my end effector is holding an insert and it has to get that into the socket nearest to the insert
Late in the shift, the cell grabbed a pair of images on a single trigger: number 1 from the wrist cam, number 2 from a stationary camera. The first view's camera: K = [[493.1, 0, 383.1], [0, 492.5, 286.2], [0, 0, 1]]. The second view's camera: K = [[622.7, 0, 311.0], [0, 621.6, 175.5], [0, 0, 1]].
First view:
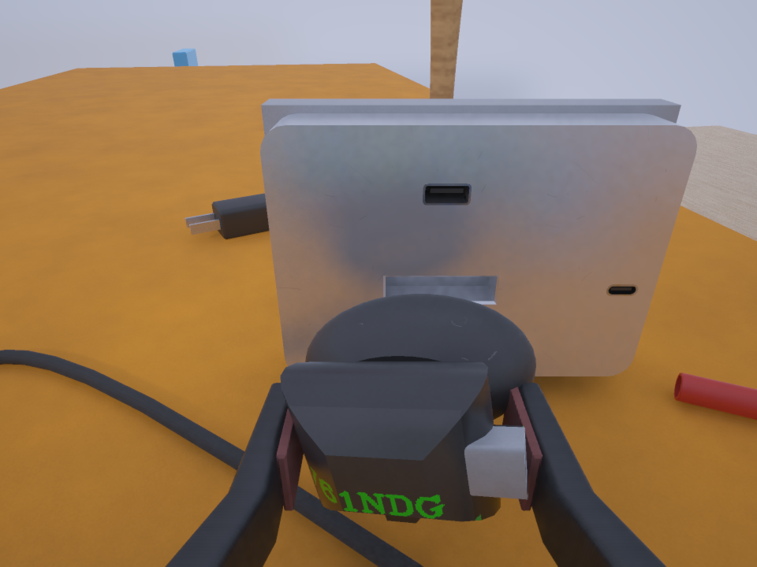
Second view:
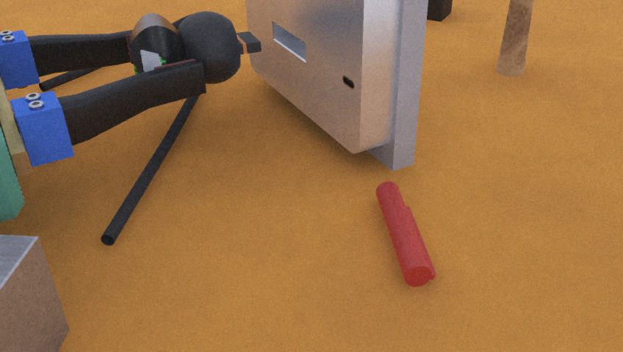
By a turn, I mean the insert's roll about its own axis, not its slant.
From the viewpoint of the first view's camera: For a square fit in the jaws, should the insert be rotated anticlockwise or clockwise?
clockwise

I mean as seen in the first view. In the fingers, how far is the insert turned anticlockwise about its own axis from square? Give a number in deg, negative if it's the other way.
10

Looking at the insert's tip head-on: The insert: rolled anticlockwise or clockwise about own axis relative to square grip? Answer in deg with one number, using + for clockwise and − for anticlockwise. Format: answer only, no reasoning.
10
